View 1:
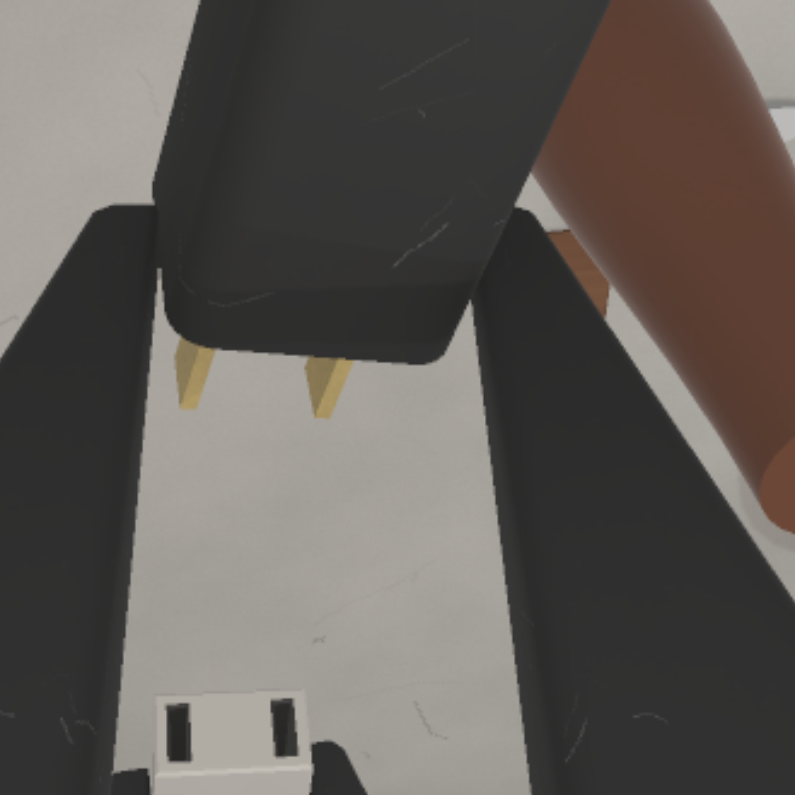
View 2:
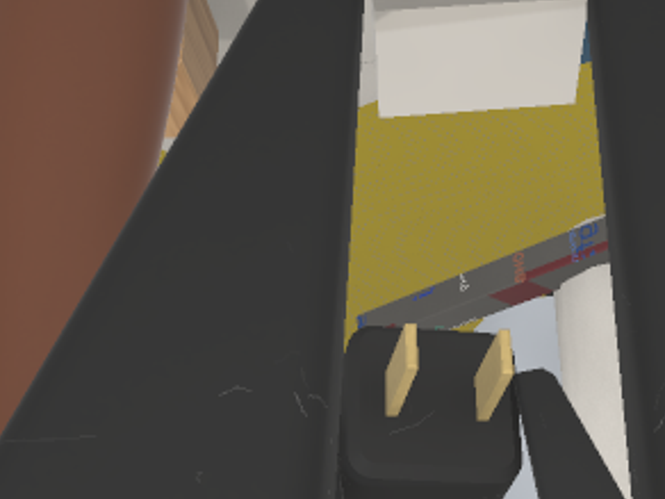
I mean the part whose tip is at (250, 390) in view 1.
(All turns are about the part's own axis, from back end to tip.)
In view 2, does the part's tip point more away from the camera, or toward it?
toward
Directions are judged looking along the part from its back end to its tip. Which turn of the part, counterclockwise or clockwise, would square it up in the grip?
clockwise
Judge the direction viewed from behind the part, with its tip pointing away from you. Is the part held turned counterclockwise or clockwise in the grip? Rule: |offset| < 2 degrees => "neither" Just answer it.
counterclockwise
